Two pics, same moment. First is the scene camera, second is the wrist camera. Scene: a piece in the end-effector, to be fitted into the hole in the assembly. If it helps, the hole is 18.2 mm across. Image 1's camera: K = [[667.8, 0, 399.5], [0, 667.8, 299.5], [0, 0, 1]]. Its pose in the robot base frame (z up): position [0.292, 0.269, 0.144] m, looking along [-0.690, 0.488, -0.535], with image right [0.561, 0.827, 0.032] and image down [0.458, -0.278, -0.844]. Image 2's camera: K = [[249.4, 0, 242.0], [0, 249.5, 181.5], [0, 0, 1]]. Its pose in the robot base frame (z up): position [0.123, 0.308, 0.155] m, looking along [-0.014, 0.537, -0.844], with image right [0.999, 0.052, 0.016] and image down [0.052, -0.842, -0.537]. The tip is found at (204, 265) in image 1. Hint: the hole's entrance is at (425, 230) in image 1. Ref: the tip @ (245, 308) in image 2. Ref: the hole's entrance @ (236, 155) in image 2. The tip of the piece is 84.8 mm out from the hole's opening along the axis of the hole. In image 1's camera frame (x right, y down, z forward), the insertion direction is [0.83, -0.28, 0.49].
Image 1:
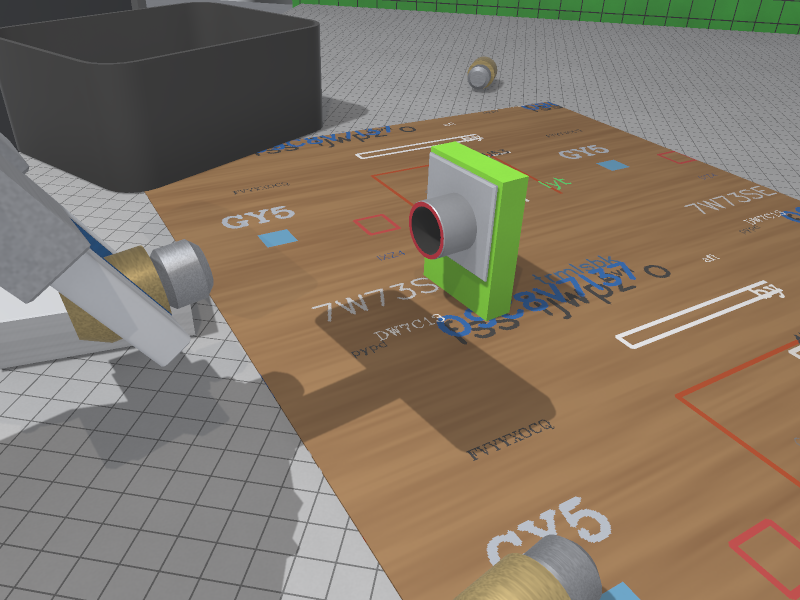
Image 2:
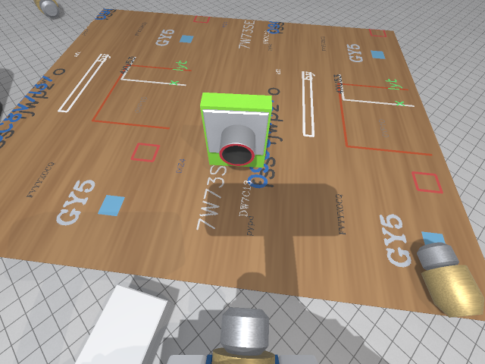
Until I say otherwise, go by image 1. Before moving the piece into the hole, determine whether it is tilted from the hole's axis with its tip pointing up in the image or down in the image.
up

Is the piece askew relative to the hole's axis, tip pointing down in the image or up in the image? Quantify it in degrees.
up, 5 degrees

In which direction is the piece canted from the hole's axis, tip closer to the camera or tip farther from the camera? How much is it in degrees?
closer, 4 degrees

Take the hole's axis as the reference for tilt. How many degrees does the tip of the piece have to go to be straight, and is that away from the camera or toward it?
4°, away from the camera

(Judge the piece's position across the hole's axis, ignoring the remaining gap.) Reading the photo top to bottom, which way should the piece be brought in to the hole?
Toward the bottom

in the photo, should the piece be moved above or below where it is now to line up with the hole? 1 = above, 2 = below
2

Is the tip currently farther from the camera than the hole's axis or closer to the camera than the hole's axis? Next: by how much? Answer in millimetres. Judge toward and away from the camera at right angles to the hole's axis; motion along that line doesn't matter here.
closer, 15.0 mm

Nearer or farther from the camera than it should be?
nearer

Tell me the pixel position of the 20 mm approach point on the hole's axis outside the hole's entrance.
(379, 243)

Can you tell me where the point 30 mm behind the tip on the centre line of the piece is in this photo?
(96, 304)

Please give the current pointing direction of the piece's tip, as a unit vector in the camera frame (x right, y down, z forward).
[0.83, -0.37, 0.42]

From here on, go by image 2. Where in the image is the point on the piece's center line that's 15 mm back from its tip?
(243, 355)

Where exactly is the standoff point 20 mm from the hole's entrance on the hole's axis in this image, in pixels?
(234, 183)

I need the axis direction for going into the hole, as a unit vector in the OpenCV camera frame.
[0.05, -0.84, 0.54]

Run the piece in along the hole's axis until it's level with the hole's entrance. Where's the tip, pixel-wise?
(252, 140)

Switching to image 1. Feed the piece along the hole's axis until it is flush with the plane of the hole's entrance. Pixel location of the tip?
(443, 203)
